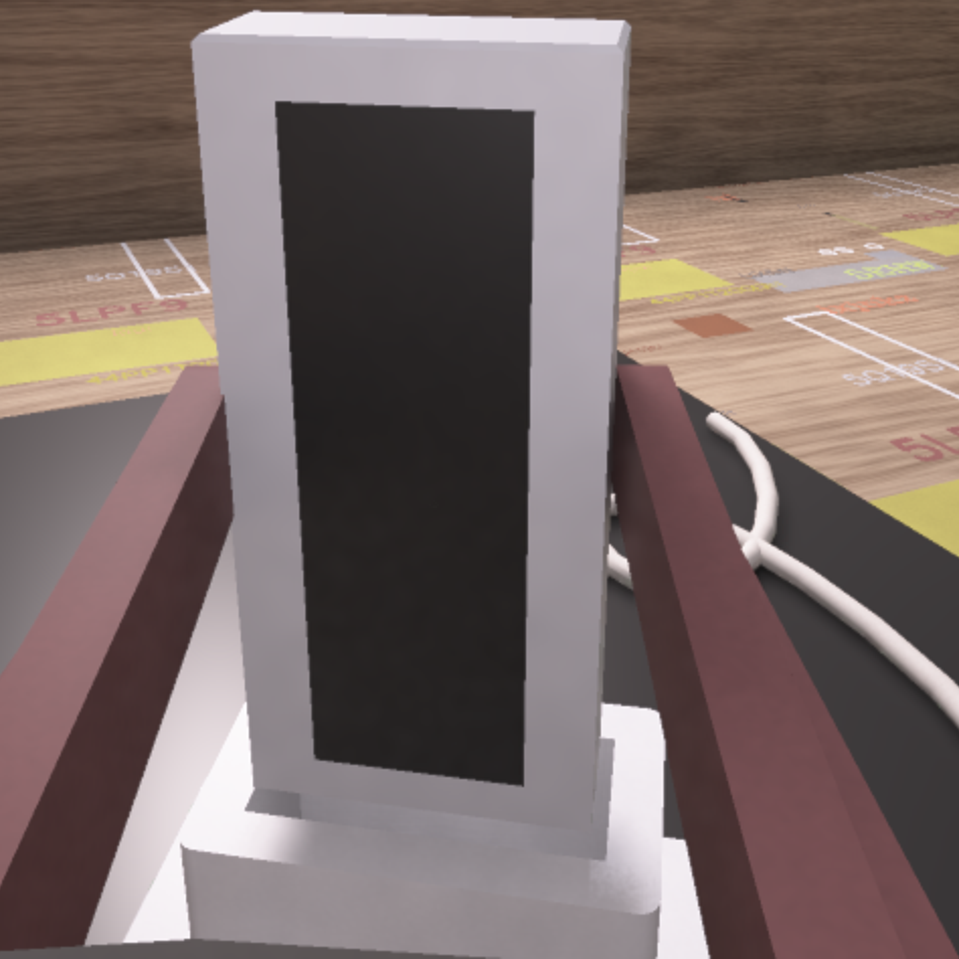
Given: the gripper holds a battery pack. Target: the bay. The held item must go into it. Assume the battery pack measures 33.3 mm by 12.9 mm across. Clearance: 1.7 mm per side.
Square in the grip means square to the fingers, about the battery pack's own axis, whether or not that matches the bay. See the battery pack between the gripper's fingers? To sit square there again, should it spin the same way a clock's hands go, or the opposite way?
It should spin the opposite way to a clock's hands, by 10°.

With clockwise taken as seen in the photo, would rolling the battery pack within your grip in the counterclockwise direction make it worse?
No

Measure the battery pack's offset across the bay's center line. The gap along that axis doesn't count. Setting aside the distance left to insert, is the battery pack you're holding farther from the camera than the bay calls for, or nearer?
Nearer

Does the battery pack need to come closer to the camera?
No.
